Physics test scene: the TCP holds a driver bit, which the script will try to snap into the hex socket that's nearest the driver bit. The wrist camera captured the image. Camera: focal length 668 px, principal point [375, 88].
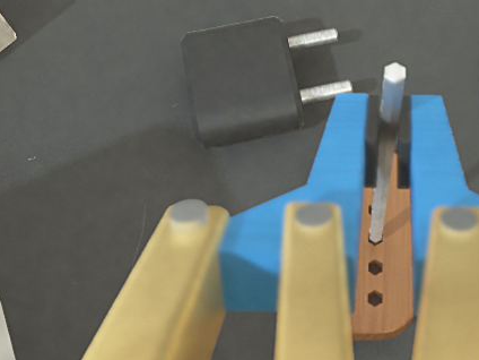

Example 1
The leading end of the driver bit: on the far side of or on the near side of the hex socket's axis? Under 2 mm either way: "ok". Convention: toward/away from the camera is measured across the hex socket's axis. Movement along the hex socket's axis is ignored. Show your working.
Tip at [375, 236], hex socket at [375, 237]
Gap along the axis ≈ 3.2 mm
Pushed straight in, it lands at [375, 240]
Its miss has a component of 2.5 px to the near side
Scale that way ≈ 3.82 px/mm
Offset = 2.5 / 3.82 = 0.7 mm
Answer: ok

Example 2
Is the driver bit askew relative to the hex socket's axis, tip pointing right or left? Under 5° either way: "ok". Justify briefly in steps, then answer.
Tip at [375, 236]
50 mm back along its center line: [384, 157]
If it were straight, that would be at [381, 151]
The difference has a component of 3.8 px right
At about 5.36 px/mm, that's 3.8 / 5.36 = 0.7 mm
Its back end leans asin(0.7 / 50) = 1° that way, so its tip points left
Answer: ok

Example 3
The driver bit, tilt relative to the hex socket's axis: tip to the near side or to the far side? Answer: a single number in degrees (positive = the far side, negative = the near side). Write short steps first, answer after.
If it were straight, the driver bit would be seen about 18° from end-on
It's seen about 17° from end-on
Its back end leans 18 - 17 = 1° to the near side, so its tip points to the far side
Answer: 1

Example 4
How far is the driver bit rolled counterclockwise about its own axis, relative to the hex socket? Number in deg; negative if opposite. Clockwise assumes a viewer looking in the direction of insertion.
-2
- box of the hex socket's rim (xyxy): [368, 230, 382, 244]
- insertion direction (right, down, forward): [-0.02, 0.51, 0.86]
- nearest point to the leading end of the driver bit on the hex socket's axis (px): [375, 233]
